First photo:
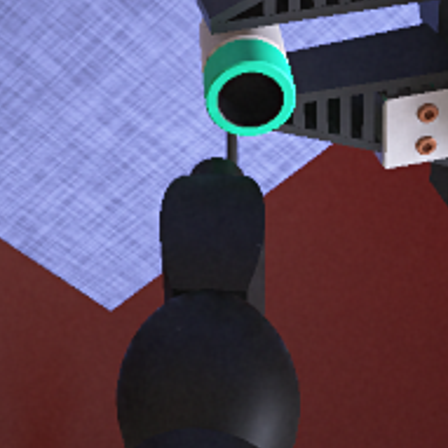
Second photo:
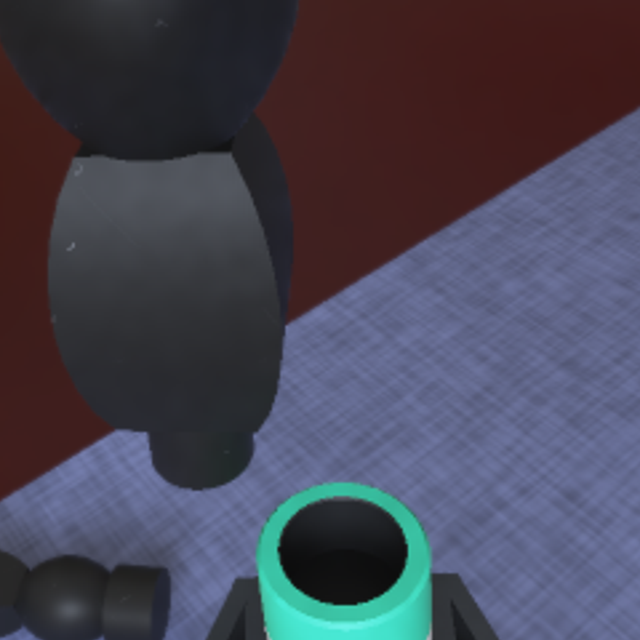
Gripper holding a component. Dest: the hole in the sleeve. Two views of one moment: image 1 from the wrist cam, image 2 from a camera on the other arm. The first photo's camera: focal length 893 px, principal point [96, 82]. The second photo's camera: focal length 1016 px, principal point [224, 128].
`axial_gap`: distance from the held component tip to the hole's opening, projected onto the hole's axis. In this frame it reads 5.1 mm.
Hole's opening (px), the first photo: [250, 100]
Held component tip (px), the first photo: [217, 178]
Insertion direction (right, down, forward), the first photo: [0.05, -0.52, 0.85]
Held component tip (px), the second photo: [203, 454]
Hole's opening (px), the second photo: [342, 547]
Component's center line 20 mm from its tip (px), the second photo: [182, 281]
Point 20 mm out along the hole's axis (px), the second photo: [329, 387]
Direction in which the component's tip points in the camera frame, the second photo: [0.09, 0.91, 0.40]
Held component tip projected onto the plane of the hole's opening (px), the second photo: [209, 490]
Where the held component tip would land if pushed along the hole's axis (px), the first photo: [215, 162]
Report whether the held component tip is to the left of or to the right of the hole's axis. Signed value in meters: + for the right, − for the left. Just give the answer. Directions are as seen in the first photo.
-0.008
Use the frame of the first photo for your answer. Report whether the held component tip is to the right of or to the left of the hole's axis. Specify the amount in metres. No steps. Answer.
Left, 0.008 m
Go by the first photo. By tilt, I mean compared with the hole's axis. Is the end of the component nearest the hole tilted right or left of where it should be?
right
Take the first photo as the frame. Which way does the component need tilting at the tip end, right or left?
Left
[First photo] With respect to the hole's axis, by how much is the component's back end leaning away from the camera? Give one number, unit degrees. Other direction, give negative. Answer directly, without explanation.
-1
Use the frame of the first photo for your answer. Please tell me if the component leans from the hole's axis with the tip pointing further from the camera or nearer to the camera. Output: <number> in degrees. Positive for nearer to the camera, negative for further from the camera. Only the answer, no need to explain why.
-1
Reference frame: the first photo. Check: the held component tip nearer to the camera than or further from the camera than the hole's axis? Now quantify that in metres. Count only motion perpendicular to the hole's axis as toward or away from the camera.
Further, 0.013 m
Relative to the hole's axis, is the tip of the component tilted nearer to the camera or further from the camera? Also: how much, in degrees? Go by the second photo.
Nearer, 5°
